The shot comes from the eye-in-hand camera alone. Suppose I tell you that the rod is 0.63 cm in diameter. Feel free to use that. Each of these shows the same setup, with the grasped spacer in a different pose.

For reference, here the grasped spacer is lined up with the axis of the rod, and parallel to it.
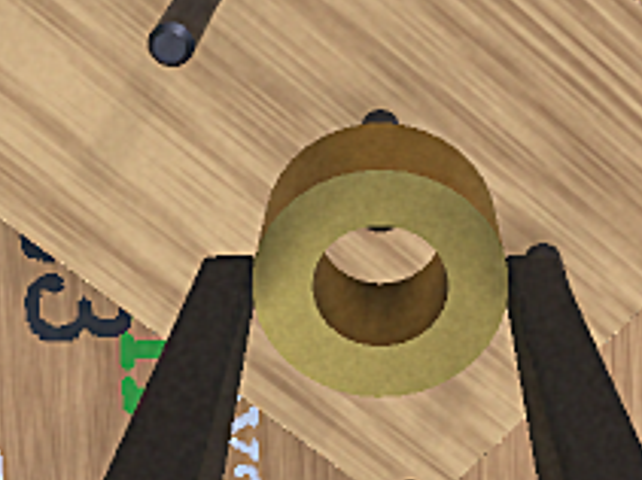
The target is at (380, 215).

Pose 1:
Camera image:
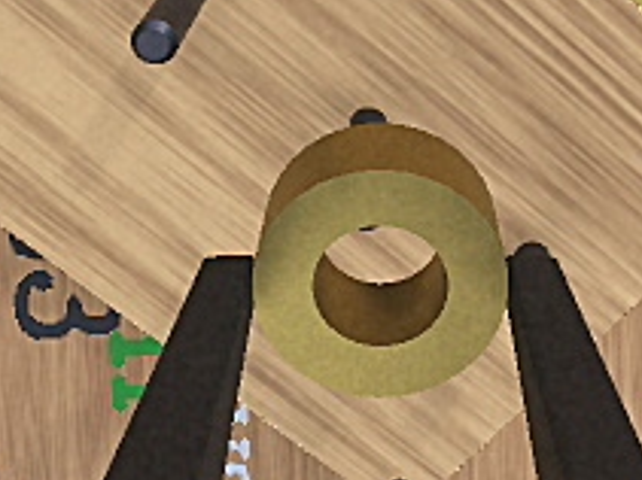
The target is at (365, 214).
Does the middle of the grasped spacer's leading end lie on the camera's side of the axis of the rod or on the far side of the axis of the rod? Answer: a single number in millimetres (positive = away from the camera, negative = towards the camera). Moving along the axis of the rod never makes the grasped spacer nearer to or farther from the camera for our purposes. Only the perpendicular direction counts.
1
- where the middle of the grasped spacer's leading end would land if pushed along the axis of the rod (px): (380, 218)

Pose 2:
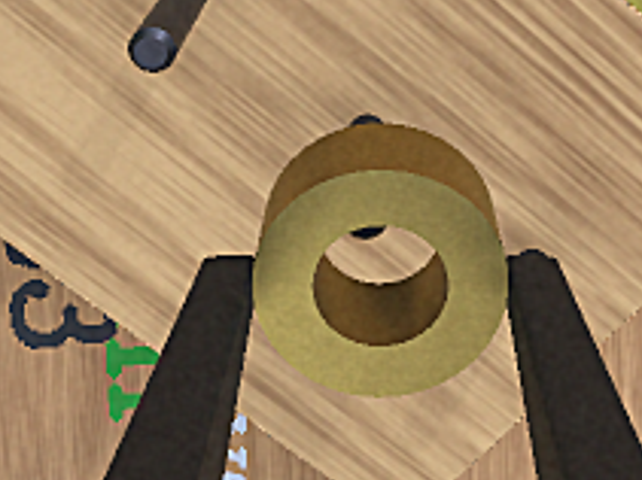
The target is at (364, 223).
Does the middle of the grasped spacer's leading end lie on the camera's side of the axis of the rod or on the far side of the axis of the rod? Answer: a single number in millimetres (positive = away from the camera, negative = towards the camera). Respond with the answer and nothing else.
0
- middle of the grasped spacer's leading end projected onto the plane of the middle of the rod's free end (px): (379, 222)

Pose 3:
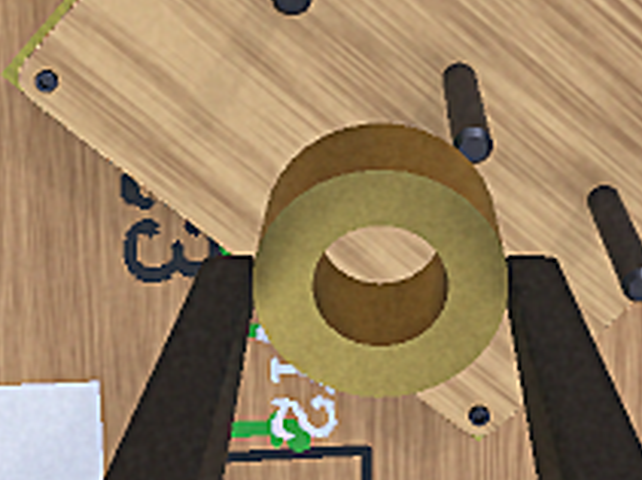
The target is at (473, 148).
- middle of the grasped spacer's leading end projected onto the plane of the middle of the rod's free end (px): (380, 155)

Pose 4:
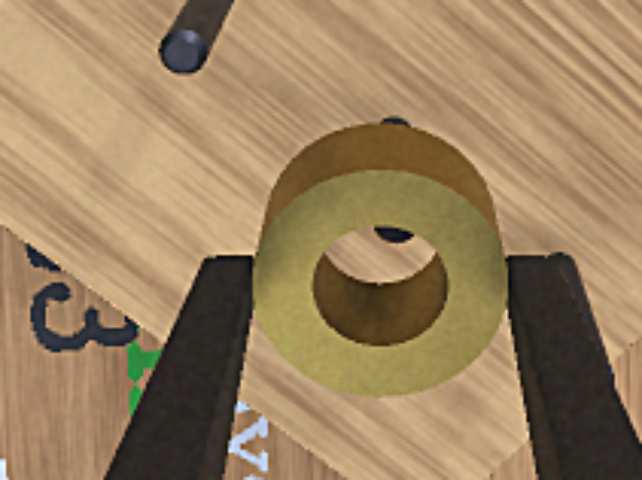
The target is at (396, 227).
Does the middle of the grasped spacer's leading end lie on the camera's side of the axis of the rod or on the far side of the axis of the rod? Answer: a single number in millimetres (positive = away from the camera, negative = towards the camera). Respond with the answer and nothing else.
0
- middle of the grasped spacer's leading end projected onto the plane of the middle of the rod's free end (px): (380, 227)

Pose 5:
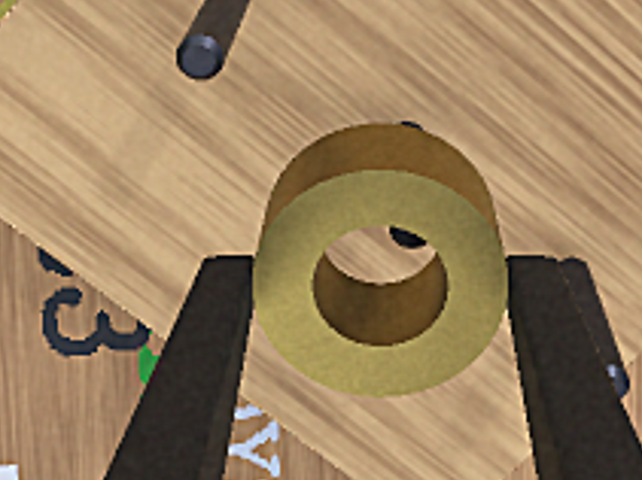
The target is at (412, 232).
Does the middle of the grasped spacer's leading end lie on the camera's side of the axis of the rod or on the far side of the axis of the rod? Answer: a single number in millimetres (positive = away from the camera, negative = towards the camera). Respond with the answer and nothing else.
-1
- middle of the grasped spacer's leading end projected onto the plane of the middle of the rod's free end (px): (380, 228)
